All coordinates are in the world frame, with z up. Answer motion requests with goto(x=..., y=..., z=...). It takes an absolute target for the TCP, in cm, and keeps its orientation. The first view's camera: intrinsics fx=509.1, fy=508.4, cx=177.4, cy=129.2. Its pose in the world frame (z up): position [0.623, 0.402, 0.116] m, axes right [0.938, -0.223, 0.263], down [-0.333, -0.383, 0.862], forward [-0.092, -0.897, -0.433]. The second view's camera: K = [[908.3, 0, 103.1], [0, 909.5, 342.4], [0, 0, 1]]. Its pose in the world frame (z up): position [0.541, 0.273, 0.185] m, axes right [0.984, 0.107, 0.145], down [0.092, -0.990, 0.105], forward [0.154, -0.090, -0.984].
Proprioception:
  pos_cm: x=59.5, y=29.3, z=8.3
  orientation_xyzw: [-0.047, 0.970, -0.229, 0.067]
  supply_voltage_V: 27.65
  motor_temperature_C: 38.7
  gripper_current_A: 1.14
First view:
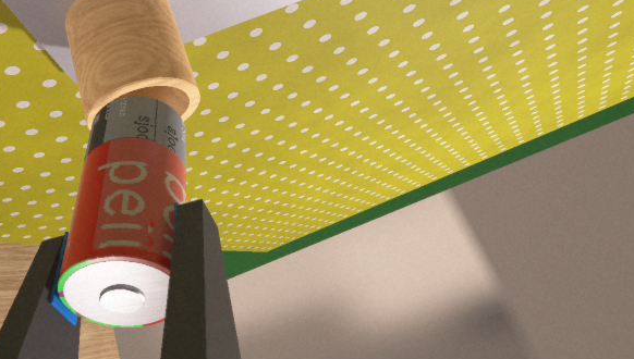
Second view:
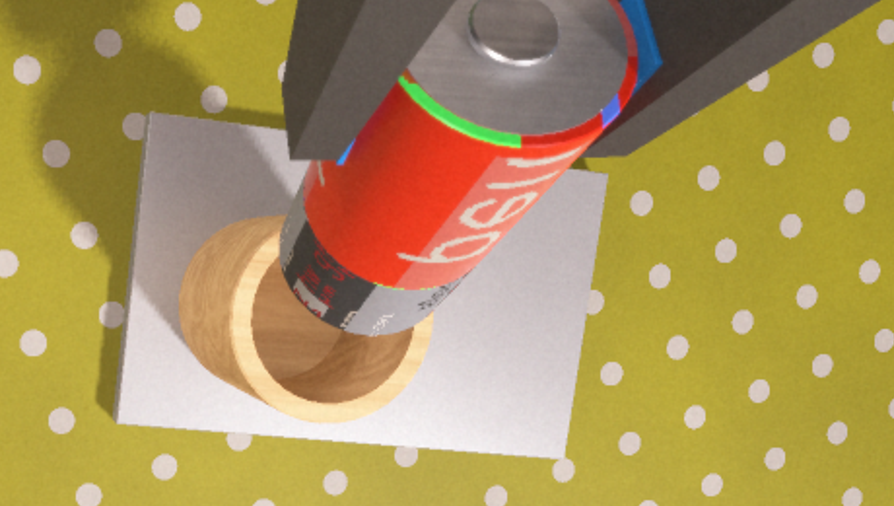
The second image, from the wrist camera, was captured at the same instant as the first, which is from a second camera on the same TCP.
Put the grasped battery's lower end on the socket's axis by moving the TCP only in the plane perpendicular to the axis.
goto(x=59.6, y=28.3, z=8.3)
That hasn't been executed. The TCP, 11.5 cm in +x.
goto(x=71.0, y=29.3, z=8.3)
